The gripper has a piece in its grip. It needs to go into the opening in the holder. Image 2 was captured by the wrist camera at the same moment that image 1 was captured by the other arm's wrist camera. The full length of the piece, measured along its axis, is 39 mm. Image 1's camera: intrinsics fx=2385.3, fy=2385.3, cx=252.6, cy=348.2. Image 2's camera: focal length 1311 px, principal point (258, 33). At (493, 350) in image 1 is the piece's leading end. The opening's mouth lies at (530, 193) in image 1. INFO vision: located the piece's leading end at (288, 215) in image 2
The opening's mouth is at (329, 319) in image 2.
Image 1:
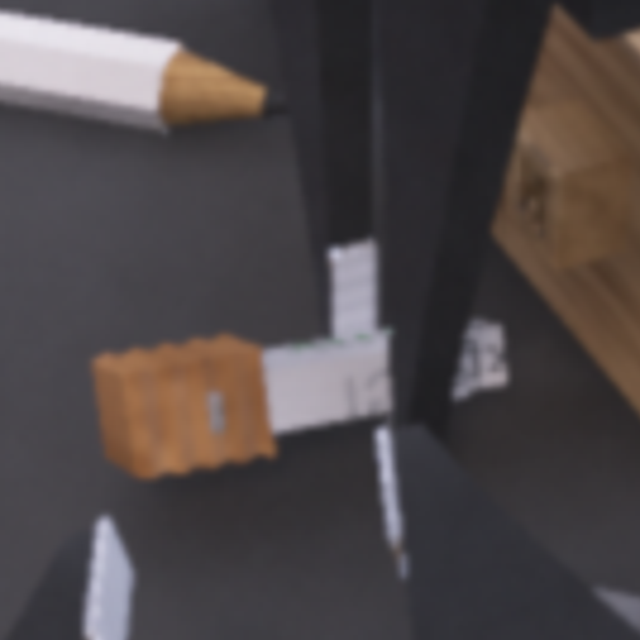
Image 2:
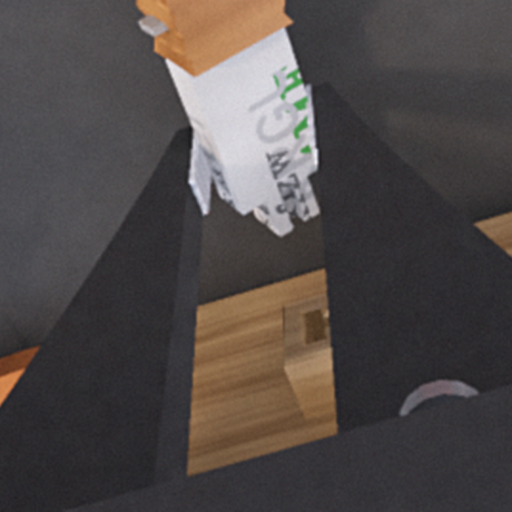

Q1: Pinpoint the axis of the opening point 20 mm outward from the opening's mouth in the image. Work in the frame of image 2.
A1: (268, 168)
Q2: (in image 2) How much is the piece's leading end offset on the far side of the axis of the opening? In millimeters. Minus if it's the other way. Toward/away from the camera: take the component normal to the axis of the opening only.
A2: 15.9
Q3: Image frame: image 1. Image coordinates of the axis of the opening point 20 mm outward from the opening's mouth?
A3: (338, 244)
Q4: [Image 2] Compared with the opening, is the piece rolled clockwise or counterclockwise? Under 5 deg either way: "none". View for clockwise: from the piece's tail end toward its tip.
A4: counterclockwise
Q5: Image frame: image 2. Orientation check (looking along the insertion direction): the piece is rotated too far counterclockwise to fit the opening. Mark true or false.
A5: True
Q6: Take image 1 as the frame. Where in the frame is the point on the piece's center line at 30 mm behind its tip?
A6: (205, 401)
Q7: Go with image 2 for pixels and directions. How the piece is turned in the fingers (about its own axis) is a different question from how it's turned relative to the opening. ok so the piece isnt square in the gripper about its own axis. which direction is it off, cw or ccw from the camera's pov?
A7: ccw
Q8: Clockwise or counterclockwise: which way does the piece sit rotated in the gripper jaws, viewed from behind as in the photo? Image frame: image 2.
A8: Counterclockwise
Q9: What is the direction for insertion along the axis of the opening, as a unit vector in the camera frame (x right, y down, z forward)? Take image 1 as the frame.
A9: [0.93, -0.26, 0.25]
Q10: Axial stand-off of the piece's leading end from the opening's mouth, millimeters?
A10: 5.0 mm
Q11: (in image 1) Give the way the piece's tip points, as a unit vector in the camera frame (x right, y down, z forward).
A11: [0.95, -0.16, 0.28]
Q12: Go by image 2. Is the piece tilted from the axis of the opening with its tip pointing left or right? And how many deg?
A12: left, 1 deg
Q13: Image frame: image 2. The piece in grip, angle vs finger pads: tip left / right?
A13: left
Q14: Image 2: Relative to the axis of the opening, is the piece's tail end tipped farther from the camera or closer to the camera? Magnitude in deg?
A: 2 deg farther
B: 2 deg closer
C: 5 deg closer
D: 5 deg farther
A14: C
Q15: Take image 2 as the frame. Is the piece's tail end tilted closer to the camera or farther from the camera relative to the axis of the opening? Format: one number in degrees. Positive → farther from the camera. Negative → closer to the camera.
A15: -5
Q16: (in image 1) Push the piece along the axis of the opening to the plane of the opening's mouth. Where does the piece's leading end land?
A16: (538, 337)
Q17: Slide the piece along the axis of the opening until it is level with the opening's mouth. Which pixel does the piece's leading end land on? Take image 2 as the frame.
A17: (301, 249)
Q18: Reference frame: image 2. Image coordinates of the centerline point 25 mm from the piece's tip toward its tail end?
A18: (224, 41)
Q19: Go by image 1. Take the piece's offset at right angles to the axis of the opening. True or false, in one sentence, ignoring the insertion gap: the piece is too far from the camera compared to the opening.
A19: True, it is too far from the camera.
